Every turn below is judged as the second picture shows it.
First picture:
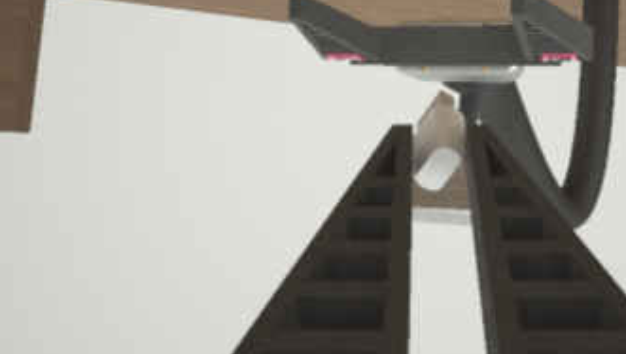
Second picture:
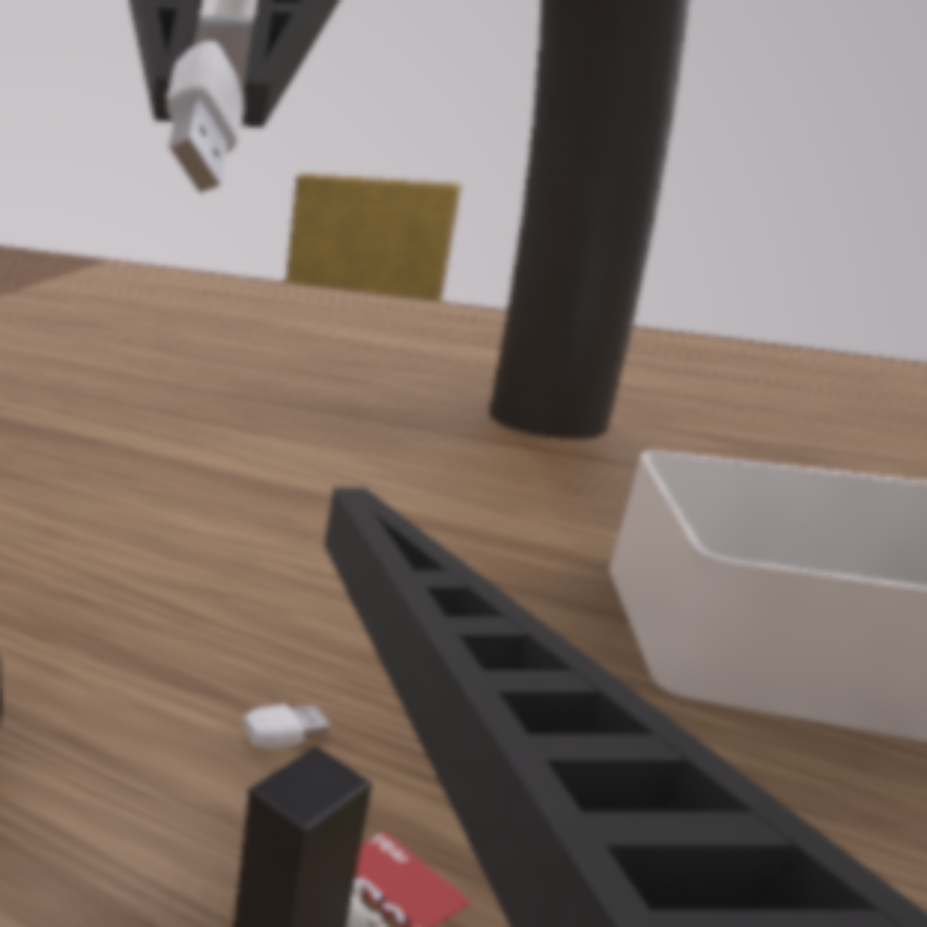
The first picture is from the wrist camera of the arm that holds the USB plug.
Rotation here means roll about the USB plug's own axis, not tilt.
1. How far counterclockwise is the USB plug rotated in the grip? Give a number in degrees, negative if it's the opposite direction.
32
